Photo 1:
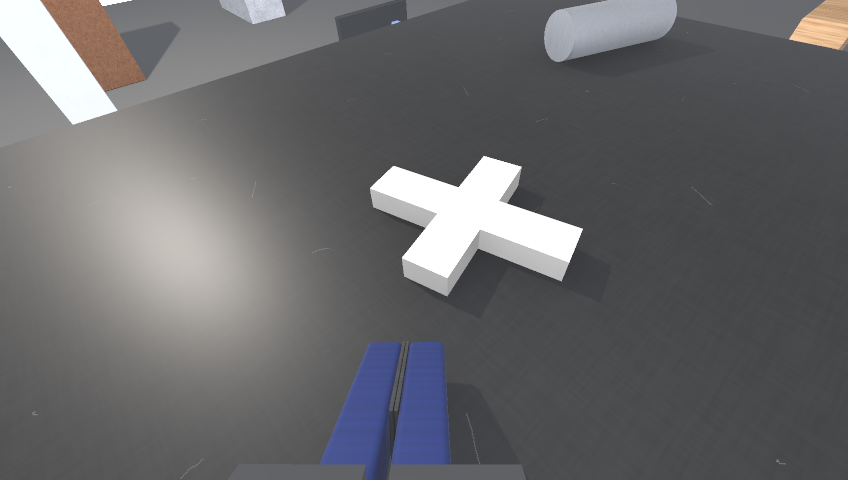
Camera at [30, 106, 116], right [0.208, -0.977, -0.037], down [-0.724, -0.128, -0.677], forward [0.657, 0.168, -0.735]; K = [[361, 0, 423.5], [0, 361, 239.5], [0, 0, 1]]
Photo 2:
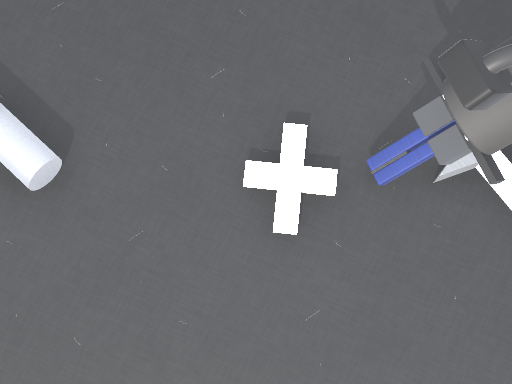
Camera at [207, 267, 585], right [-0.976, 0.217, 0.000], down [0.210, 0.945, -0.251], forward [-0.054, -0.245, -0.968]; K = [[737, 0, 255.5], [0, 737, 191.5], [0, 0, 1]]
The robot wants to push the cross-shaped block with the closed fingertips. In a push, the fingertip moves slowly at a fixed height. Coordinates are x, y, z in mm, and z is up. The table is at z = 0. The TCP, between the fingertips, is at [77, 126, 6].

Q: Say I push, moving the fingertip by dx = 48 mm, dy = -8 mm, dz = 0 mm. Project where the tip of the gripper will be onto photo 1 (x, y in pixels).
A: [454, 249]

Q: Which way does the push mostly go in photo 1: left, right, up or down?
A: up

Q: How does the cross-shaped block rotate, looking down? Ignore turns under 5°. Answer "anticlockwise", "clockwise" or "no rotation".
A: no rotation

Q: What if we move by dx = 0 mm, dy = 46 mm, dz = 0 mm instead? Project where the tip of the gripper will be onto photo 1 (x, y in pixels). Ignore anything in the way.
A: [274, 334]

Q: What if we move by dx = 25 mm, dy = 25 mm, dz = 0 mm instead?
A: [356, 283]
